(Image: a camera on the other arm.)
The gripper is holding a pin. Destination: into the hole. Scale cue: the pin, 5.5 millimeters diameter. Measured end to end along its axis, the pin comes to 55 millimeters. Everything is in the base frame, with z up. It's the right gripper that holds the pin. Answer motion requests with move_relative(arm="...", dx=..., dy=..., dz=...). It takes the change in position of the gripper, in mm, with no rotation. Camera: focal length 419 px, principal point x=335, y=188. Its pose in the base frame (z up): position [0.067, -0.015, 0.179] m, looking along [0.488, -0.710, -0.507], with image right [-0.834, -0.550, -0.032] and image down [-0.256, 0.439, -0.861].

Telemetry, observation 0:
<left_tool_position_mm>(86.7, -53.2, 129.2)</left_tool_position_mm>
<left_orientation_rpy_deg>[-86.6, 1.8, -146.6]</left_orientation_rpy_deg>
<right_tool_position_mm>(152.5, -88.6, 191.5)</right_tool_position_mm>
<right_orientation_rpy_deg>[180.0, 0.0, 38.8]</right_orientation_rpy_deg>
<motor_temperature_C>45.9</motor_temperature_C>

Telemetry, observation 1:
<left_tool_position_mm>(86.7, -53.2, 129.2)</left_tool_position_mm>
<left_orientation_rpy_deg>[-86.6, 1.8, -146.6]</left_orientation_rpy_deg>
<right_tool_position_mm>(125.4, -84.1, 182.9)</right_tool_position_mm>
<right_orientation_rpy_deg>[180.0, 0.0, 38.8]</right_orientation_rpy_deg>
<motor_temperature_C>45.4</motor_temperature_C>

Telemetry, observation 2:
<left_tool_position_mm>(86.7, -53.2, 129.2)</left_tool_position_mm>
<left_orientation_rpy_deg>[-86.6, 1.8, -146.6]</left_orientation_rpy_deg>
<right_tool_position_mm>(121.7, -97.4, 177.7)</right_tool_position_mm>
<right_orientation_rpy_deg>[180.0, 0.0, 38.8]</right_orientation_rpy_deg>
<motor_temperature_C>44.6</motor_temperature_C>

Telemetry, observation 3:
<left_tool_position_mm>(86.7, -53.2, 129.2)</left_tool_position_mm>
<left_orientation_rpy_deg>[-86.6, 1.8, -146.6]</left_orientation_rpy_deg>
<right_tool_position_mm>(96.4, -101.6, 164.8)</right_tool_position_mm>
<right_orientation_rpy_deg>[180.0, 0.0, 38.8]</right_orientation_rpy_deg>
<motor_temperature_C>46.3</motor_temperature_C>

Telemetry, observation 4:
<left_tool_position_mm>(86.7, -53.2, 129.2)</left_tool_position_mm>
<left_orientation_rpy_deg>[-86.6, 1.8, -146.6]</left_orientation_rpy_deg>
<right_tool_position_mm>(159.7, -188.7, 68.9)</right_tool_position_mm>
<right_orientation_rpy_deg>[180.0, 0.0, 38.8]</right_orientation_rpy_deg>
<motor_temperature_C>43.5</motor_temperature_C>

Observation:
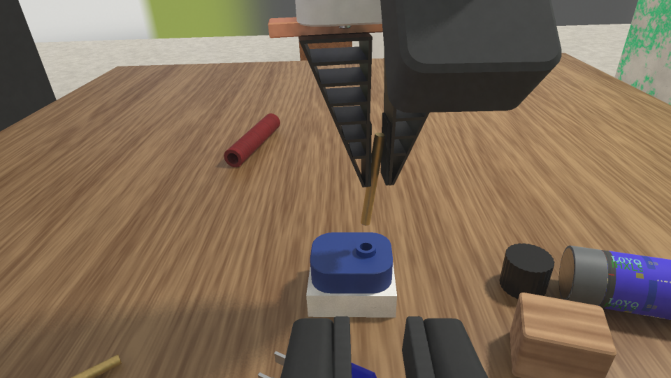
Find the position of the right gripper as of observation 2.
(121.7, -97.4, 177.7)

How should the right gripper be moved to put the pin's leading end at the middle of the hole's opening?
move_relative(arm="right", dx=-2.0, dy=2.6, dz=-14.4)
